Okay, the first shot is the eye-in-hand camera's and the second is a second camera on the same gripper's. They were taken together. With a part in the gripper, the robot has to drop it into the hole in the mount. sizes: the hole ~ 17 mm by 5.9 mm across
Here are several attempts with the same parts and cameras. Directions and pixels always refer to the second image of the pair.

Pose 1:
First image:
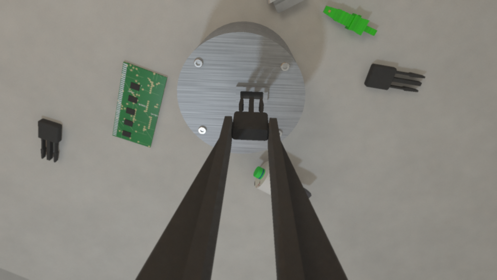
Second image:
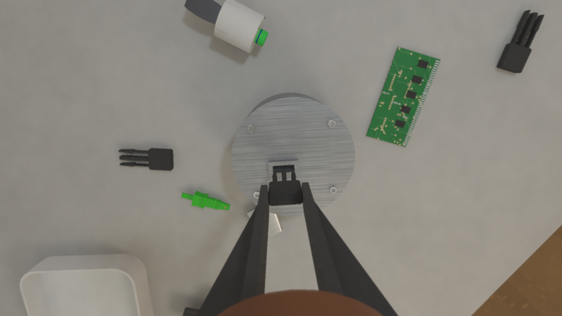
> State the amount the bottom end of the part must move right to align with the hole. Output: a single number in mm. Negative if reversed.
0

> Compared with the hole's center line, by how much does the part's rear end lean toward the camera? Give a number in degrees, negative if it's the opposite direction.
0.0

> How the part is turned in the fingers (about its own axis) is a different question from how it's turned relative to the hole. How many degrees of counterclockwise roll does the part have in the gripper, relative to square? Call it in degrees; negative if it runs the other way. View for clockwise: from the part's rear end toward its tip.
0.0

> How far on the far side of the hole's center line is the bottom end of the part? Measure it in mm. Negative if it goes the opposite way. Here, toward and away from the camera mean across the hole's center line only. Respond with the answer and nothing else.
0

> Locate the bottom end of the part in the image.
[283, 172]

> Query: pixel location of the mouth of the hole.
[283, 168]

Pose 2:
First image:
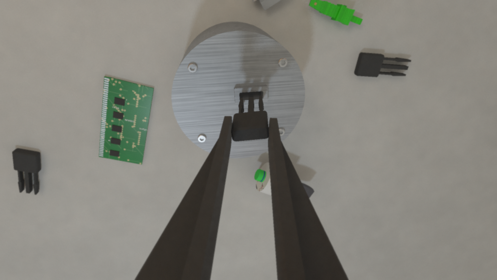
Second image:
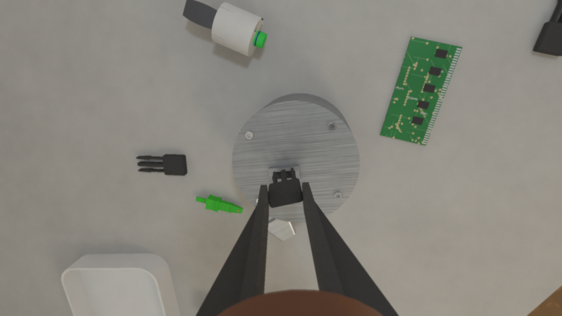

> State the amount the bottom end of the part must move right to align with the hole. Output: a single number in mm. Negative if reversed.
1

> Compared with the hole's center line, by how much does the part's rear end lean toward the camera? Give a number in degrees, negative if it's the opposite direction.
4.0

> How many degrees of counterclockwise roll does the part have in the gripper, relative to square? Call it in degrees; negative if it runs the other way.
9.0

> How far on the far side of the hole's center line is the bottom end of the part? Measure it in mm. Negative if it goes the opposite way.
-2

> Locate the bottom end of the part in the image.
[283, 172]

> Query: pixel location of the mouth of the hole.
[284, 174]

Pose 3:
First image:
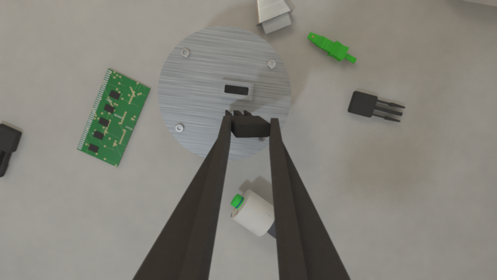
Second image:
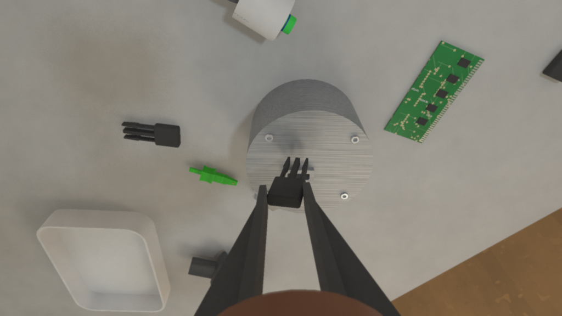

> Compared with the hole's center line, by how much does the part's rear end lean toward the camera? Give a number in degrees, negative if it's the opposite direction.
5.6

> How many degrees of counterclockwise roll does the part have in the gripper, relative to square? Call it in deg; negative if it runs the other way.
-0.4

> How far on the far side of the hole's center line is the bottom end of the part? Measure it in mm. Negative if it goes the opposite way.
-17

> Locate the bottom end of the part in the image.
[298, 160]

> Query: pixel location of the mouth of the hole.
[298, 176]
